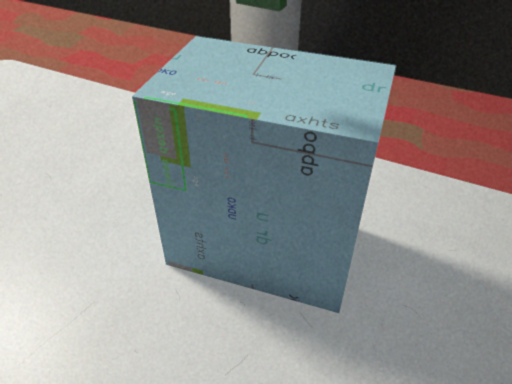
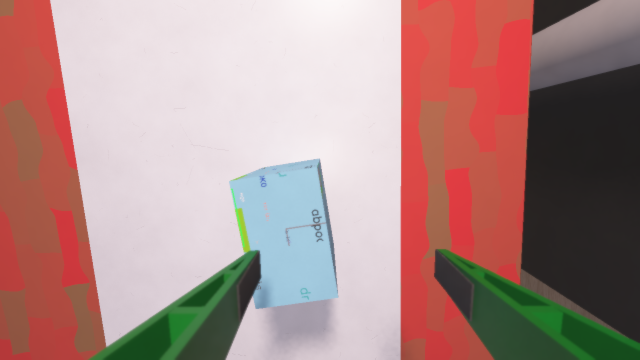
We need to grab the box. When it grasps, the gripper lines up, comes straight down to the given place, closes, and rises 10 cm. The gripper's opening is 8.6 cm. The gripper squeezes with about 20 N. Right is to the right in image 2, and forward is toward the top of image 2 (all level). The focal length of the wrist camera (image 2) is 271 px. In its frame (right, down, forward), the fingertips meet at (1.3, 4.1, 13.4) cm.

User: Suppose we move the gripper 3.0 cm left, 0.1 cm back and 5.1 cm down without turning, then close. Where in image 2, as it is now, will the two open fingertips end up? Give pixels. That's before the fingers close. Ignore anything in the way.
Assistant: (234, 231) and (359, 230)

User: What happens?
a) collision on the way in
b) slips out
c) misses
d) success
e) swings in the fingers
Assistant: d

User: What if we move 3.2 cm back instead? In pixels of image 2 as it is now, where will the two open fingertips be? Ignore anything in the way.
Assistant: (262, 322) and (430, 322)

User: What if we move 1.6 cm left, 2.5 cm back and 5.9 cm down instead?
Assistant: (258, 260) and (377, 259)

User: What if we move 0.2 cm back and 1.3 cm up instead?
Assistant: (253, 282) and (446, 281)

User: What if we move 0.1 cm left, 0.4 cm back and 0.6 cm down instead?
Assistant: (261, 266) and (426, 265)

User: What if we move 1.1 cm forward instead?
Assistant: (260, 243) and (435, 242)

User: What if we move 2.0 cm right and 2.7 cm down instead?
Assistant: (305, 244) and (450, 242)

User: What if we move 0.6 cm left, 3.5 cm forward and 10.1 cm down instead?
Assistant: (280, 171) and (381, 170)
